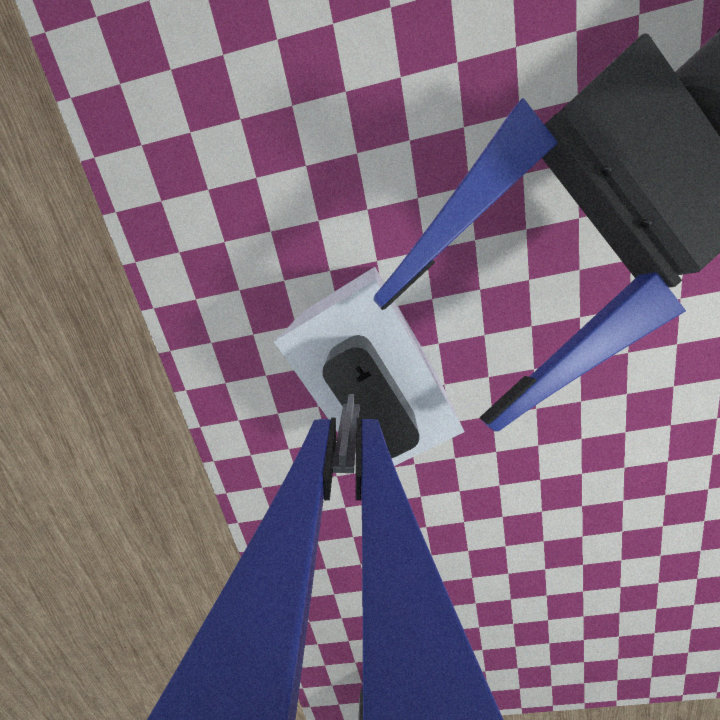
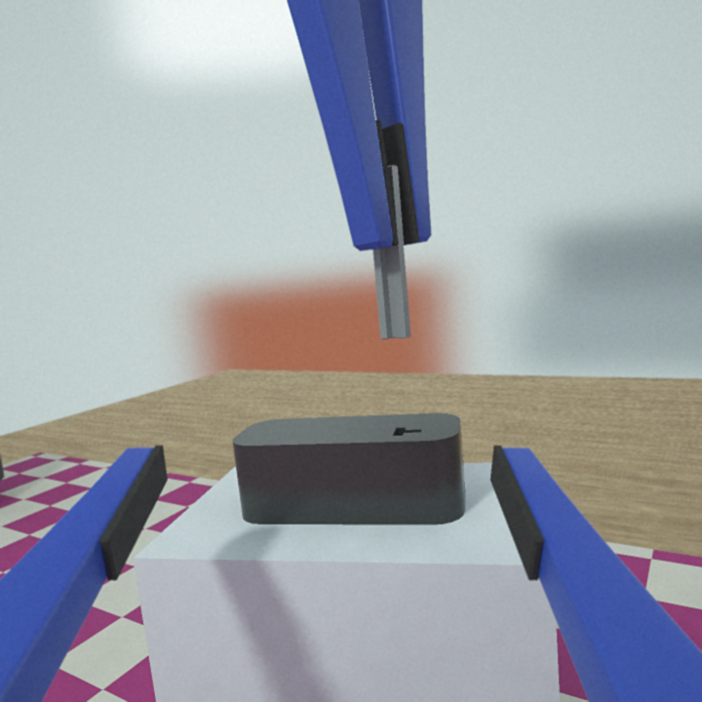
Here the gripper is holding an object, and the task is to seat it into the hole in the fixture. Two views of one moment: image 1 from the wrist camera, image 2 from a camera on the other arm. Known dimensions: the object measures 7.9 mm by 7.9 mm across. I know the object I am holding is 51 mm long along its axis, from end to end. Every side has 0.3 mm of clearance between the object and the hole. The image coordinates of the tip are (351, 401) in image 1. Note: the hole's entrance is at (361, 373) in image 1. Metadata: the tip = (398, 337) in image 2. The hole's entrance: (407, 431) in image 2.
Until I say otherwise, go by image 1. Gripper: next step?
Roll the object 31° counterclockwise, as seen from its back end. Move the object 3.4 mm right and 4.1 mm closer to the camera. Then slide it straight in.
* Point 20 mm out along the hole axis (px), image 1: (359, 387)
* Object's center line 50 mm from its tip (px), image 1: (343, 462)
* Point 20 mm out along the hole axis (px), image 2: (402, 367)
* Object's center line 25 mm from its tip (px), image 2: (391, 256)
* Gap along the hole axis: 28.6 mm
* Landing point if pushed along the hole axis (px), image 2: (406, 426)
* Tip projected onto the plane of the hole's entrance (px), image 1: (354, 379)
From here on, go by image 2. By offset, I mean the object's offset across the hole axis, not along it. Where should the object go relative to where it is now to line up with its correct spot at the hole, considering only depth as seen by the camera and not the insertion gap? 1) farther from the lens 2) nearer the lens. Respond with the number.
2
